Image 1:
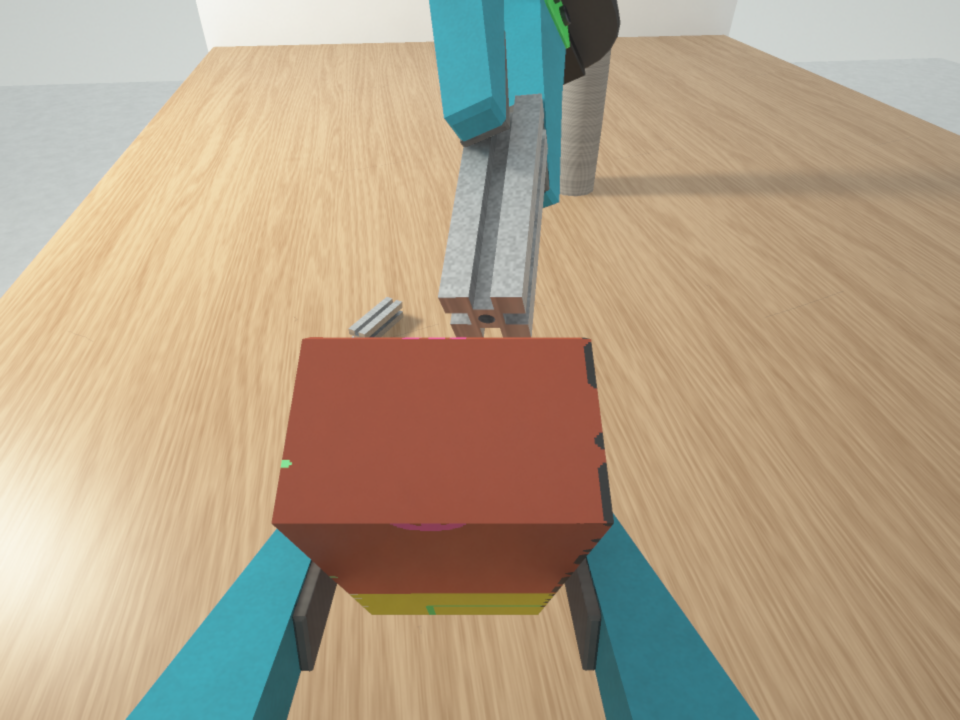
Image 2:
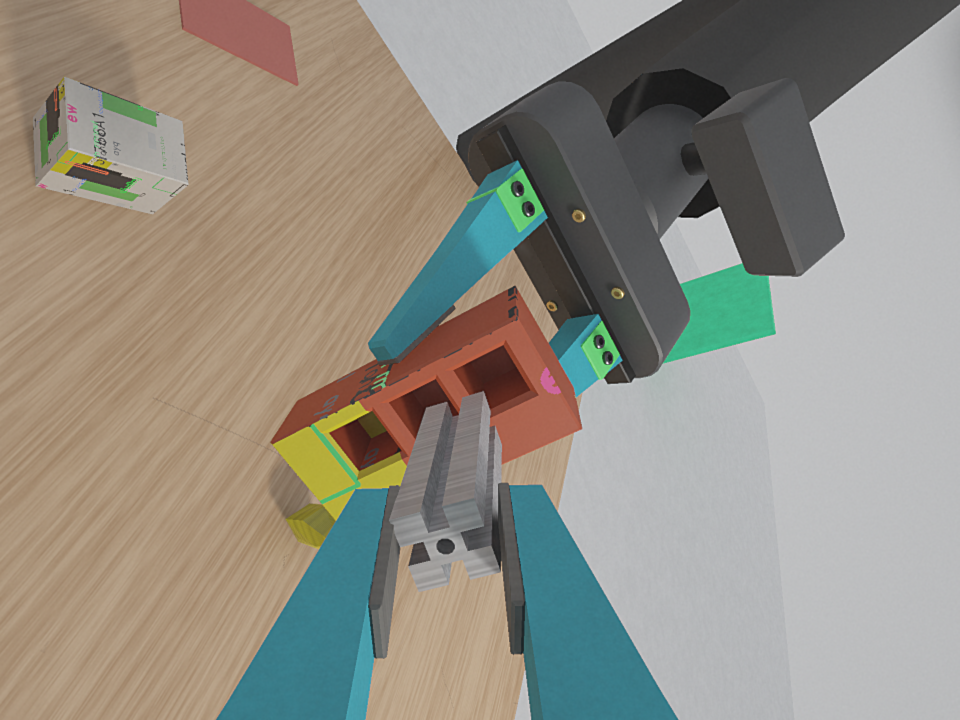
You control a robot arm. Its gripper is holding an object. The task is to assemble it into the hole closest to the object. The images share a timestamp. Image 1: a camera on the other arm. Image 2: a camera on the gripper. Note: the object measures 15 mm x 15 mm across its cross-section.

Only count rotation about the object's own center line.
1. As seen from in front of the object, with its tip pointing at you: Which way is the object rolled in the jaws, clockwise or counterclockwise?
Clockwise

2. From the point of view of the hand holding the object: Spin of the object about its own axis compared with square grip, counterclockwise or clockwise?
Counterclockwise

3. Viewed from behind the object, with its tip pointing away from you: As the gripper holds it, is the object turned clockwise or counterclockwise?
Counterclockwise

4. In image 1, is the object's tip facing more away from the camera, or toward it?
Toward
